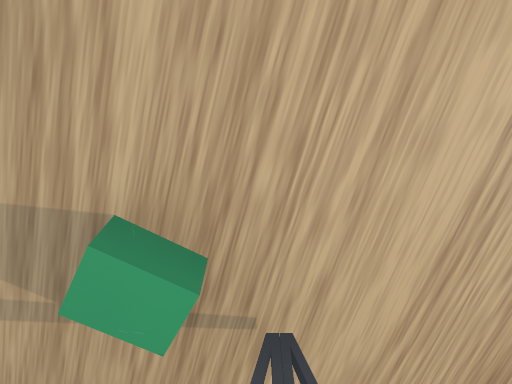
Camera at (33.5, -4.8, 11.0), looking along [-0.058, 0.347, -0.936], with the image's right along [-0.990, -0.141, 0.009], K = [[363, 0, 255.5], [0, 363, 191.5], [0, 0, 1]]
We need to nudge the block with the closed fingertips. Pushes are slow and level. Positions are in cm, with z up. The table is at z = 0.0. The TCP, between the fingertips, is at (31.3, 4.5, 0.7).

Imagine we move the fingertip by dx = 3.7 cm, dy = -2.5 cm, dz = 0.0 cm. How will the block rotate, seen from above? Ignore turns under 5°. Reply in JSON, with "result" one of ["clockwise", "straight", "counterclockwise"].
{"result": "counterclockwise"}

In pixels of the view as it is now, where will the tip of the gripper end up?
(181, 266)

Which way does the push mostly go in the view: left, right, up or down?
left

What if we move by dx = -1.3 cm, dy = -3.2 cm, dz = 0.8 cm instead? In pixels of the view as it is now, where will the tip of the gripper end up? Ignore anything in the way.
(338, 281)
